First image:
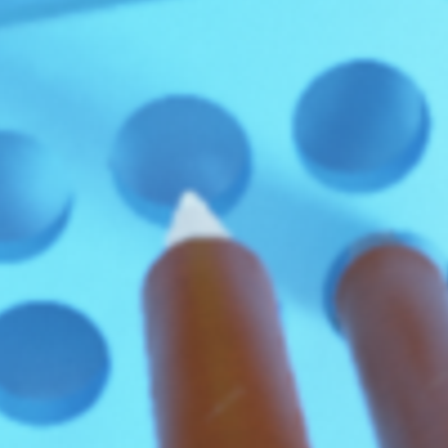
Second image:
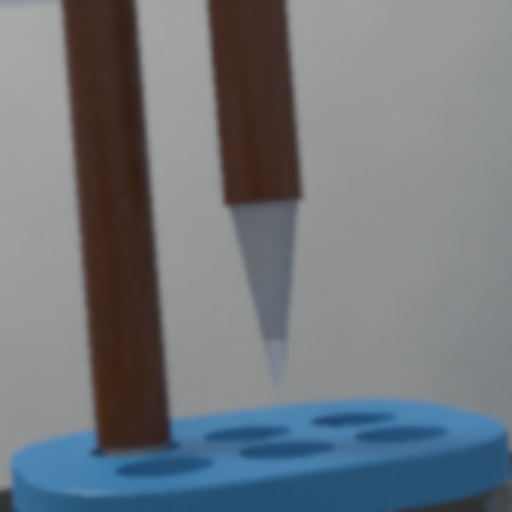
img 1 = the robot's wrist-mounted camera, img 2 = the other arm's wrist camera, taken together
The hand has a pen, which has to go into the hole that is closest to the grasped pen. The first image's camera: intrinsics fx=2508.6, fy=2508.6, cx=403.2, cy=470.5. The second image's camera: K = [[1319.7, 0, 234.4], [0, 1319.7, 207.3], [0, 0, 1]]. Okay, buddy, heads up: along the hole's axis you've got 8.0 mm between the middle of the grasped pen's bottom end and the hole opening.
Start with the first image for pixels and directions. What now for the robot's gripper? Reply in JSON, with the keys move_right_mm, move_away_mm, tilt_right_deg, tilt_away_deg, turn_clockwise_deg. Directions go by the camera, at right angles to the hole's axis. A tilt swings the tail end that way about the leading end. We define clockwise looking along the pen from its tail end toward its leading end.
{"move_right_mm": -0.1, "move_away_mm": -0.5, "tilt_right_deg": 0, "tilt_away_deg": 0, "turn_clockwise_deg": 0}
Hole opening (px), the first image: (181, 162)
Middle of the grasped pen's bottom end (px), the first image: (189, 199)
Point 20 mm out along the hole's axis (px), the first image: (195, 243)
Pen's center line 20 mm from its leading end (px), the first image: (204, 285)
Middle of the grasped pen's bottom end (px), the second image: (279, 384)
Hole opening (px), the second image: (286, 449)
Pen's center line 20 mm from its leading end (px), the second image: (265, 224)
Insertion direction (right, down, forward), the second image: [0.08, 1.00, -0.01]
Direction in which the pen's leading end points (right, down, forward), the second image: [0.08, 1.00, -0.01]
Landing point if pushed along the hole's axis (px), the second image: (284, 449)
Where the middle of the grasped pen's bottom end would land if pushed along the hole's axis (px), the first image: (184, 168)
